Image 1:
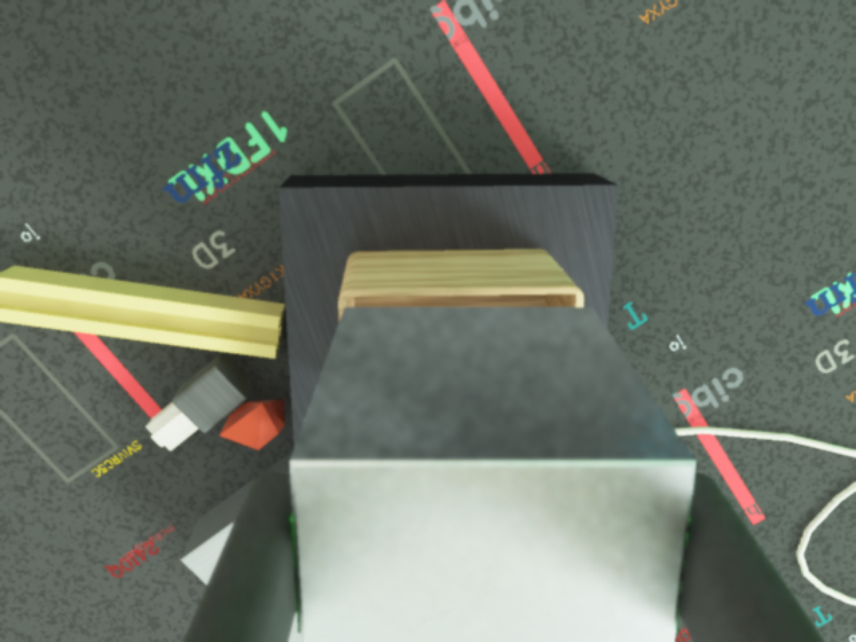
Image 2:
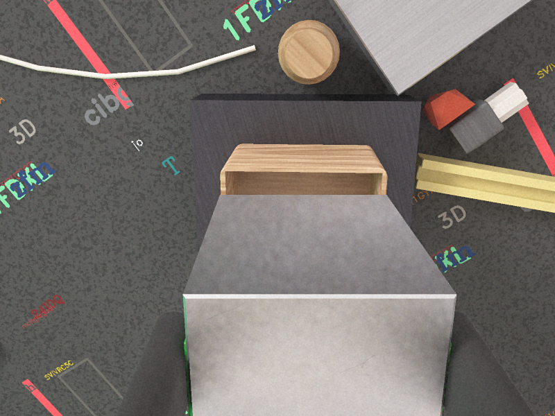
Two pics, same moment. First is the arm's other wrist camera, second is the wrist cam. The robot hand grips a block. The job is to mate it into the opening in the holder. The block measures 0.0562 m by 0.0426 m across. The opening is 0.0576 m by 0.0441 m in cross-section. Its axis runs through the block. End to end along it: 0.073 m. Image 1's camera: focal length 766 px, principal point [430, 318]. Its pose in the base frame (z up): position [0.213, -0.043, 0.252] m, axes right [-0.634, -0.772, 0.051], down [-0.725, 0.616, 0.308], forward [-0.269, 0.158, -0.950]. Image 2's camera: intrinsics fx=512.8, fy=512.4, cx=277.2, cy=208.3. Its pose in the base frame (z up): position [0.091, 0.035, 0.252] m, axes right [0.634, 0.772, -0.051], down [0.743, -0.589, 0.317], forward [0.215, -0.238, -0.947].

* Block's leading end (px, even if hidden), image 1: [466, 392]
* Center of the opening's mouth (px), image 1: [461, 377]
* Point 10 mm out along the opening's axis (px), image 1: [464, 392]
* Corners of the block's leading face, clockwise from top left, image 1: [347, 308], [588, 308], [578, 470], [353, 470]
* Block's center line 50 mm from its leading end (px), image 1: [480, 508]
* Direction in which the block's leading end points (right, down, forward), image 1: [0.00, -0.31, 0.95]
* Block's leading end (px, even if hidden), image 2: [302, 252]
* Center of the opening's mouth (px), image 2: [302, 228]
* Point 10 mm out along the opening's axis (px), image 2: [302, 238]
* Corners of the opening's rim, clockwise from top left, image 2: [225, 171], [382, 173], [375, 282], [228, 279]
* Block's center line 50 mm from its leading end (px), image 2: [311, 328]
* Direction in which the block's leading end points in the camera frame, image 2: [0.00, -0.31, 0.95]
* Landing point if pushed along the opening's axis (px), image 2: [302, 235]
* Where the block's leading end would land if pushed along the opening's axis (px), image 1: [460, 367]

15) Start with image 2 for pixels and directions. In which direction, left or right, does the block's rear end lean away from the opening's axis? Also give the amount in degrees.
Right, 3°

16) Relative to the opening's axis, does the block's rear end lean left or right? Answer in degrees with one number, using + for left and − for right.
-3

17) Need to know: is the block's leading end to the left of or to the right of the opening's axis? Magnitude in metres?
Right, 0.0001 m

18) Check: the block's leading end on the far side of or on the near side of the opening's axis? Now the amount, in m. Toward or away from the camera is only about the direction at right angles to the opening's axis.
Far side, 0.0028 m

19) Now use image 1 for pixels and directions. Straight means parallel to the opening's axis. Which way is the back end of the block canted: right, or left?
It's canted left.
